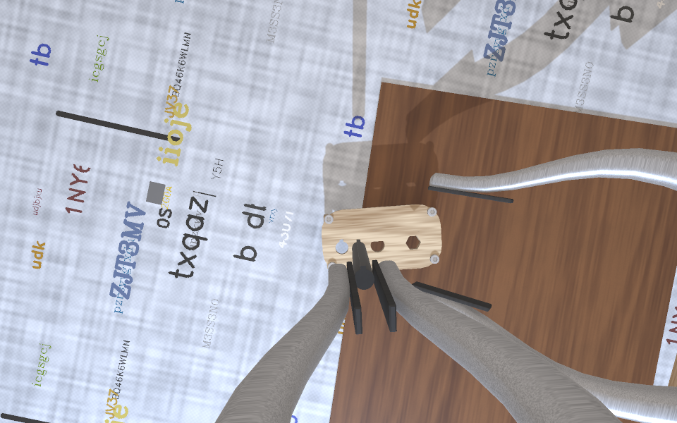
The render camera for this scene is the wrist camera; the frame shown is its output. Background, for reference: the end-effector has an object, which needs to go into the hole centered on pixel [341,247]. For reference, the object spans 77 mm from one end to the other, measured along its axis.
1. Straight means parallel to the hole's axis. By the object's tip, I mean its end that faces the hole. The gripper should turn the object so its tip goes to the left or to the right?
So the tip goes to the left.

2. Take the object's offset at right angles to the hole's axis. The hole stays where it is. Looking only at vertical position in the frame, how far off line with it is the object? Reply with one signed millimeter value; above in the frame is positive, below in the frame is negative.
+3 mm

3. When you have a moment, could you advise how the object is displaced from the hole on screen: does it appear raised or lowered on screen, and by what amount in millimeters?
Raised, 3 mm

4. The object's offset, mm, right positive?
10 mm

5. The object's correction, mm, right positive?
-10 mm
